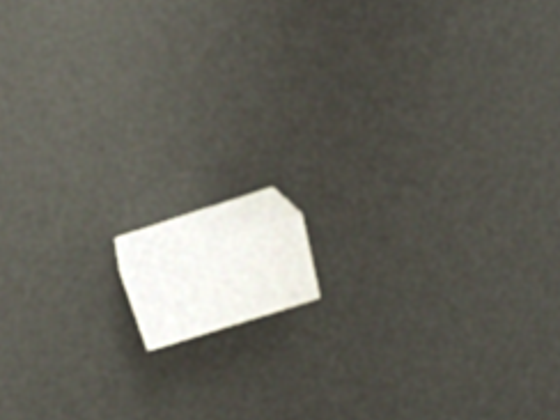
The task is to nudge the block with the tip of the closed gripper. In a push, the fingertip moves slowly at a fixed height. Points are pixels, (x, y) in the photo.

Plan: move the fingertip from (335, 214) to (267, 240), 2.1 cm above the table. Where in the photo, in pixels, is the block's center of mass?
(212, 266)

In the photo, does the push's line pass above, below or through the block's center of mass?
Through it

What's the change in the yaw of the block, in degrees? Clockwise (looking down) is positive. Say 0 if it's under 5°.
0
